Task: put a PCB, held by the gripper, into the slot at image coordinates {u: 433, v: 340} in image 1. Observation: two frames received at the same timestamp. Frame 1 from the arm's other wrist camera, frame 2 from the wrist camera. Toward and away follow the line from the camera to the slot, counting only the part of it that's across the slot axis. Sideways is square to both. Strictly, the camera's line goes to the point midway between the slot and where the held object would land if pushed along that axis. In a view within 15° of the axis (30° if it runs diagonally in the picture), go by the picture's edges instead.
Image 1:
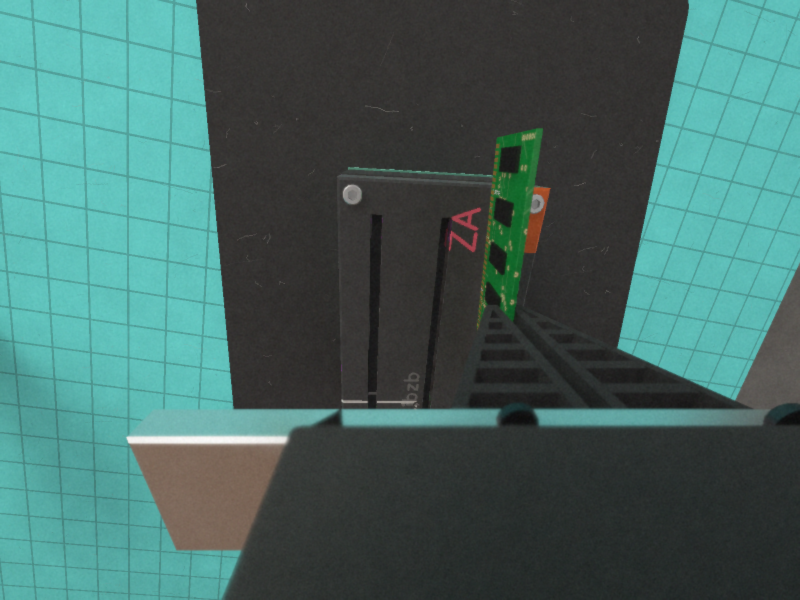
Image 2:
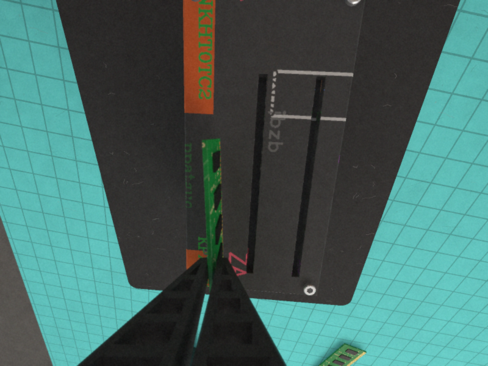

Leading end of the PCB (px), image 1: (483, 282)
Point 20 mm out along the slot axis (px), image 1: (441, 368)
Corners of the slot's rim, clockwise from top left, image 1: (441, 219), (452, 219), (427, 430), (419, 430)
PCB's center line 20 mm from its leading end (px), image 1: (498, 304)
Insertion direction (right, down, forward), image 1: [-0.05, -0.40, 0.91]
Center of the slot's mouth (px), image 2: (255, 184)
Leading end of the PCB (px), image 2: (221, 236)
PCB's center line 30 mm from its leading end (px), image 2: (212, 277)
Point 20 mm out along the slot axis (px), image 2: (255, 196)
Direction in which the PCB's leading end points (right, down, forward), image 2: [0.00, -0.23, 0.97]
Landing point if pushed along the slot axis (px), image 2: (222, 233)
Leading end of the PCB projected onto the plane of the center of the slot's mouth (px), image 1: (480, 279)
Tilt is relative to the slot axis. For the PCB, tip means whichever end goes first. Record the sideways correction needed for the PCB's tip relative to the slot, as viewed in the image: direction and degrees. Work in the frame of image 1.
Left, 3°
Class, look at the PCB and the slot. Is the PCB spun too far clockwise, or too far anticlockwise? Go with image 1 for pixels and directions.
anticlockwise
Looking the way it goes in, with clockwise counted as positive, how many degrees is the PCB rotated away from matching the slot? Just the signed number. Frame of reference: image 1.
-3
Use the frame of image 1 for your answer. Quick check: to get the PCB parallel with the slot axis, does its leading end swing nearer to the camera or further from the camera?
Nearer
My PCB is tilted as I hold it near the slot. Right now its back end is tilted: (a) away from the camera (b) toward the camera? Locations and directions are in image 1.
b
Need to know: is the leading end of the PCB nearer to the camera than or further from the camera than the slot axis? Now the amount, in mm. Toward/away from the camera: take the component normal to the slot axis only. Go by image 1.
Nearer, 16 mm
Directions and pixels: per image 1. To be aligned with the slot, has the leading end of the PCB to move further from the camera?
Yes
